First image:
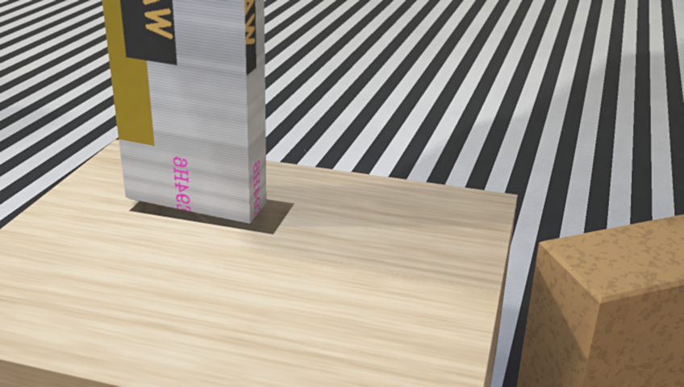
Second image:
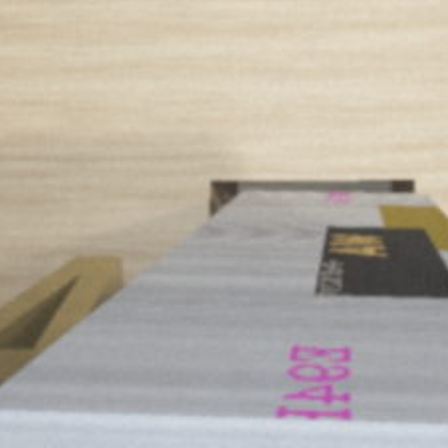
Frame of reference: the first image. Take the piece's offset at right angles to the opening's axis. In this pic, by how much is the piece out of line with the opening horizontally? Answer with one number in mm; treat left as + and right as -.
+2.8 mm

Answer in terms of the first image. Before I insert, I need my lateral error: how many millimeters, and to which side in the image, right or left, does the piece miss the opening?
2.8 mm, left

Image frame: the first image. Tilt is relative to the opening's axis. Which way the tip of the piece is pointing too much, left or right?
It points too much to the left.

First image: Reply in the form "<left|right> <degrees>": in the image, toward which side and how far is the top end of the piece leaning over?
right 2

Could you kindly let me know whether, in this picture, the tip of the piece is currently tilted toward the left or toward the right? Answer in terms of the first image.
The tip is tilted toward the left.

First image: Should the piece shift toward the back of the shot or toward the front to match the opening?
Toward the front
